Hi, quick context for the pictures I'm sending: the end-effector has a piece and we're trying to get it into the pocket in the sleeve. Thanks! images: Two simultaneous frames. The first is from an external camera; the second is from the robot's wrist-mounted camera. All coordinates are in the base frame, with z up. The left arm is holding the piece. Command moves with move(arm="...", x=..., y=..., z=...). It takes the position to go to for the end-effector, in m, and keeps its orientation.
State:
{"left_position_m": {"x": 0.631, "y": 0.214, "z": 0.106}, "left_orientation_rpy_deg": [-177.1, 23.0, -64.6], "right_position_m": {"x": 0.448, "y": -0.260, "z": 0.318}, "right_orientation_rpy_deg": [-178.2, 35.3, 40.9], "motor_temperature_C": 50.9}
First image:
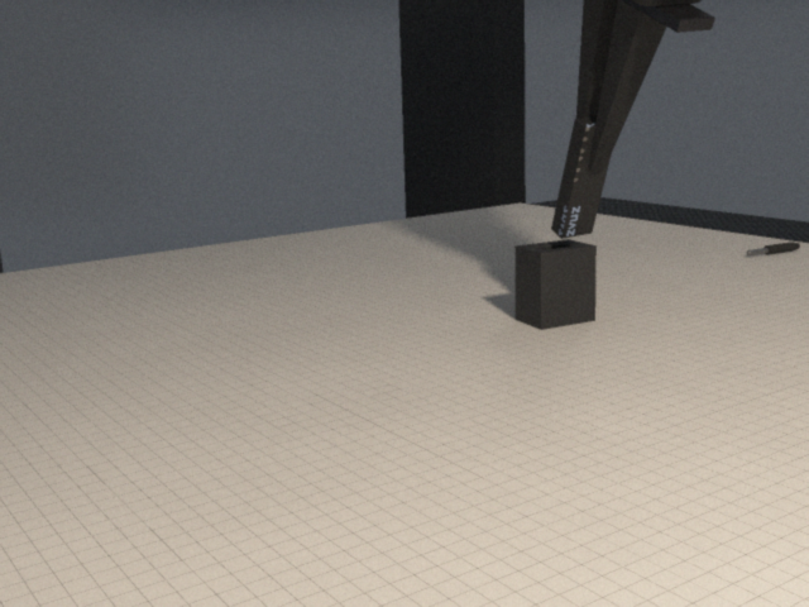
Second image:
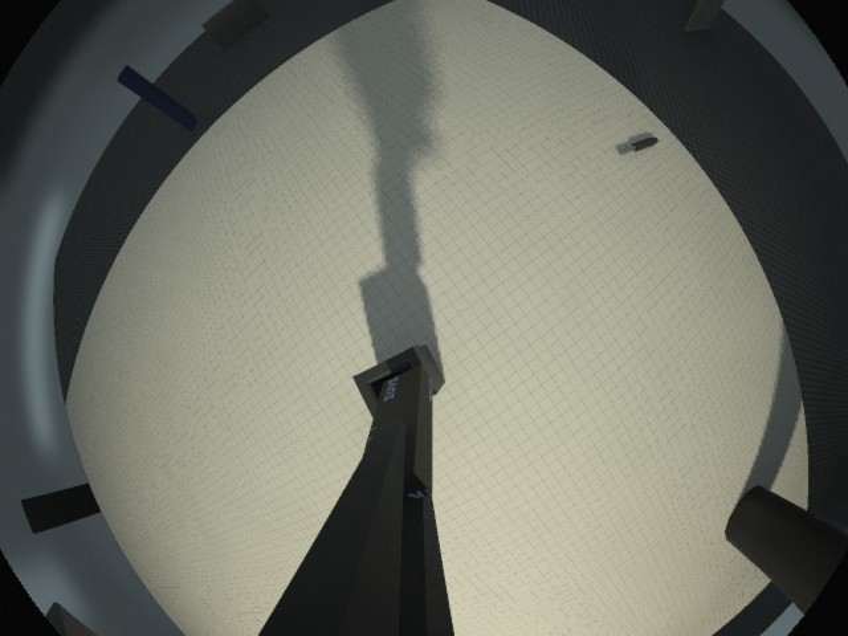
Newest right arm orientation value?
[-178.2, 35.3, 40.9]
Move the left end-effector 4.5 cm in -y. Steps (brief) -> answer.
Now at {"x": 0.631, "y": 0.214, "z": 0.106}
Move by {"x": 0.000, "y": -0.045, "z": 0.000}
x: 0.631 + 0.000 = 0.631
y: 0.214 - 0.045 = 0.169
z: 0.106 + 0.000 = 0.106
So: move(arm="left", x=0.631, y=0.169, z=0.106)
